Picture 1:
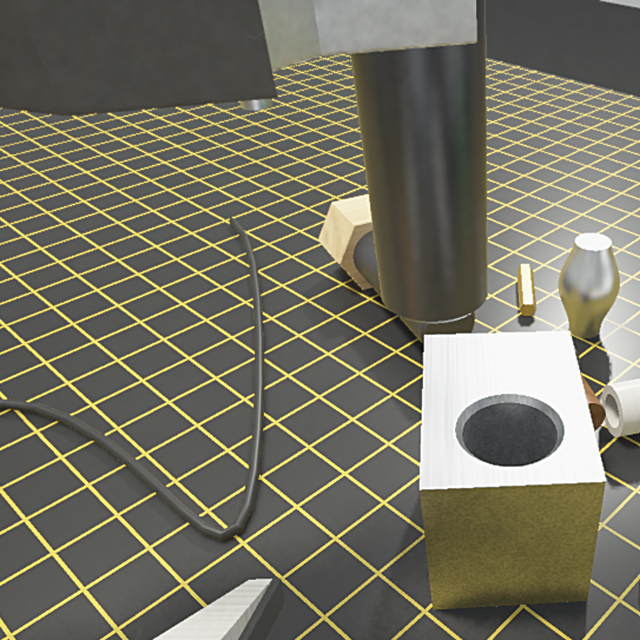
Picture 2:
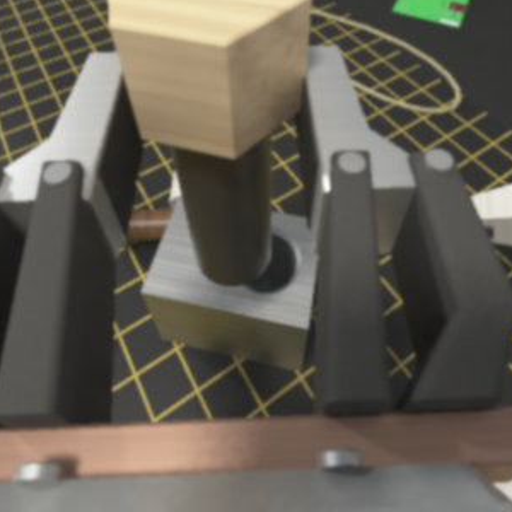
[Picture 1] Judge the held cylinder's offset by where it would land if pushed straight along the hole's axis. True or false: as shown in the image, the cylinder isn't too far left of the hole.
False
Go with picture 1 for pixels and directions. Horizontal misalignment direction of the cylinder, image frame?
left
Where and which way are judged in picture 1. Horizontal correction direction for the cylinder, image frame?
right
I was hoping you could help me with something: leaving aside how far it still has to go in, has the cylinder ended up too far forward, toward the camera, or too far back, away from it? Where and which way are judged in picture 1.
back
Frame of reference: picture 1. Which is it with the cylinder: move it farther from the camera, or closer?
Move it closer to the camera, 7.3 mm.
